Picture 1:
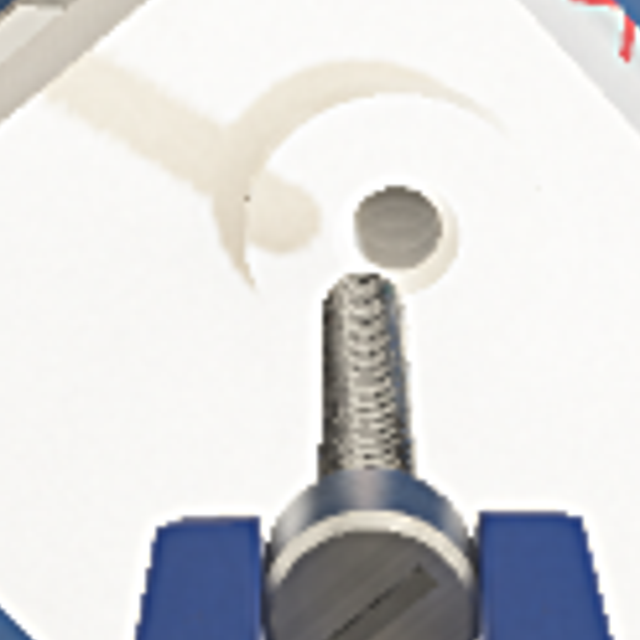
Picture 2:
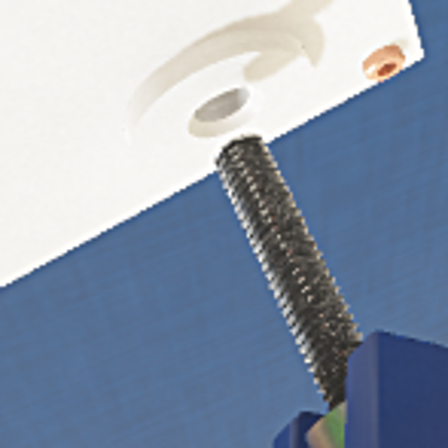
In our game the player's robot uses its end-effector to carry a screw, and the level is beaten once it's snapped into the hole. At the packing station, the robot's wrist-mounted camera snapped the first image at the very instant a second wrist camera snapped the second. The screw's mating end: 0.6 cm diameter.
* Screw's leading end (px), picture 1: (363, 309)
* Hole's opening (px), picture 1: (396, 236)
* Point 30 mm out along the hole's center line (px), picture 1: (412, 495)
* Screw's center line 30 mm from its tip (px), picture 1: (370, 588)
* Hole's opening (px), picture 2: (226, 113)
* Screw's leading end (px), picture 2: (237, 148)
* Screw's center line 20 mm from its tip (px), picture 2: (321, 321)
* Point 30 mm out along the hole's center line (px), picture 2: (340, 369)
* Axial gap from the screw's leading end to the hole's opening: 6.1 mm
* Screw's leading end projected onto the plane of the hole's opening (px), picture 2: (216, 101)
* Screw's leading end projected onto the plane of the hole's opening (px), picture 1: (362, 265)
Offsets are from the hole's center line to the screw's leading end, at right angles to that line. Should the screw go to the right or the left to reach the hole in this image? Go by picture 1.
The right
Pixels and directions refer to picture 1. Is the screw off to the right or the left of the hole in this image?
The left
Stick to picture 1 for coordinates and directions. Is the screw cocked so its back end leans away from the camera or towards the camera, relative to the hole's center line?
Towards
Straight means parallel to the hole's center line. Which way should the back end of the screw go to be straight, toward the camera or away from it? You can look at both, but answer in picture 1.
Away from the camera, by 2°.
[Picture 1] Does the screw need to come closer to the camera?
Yes.
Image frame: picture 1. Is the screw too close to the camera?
No.
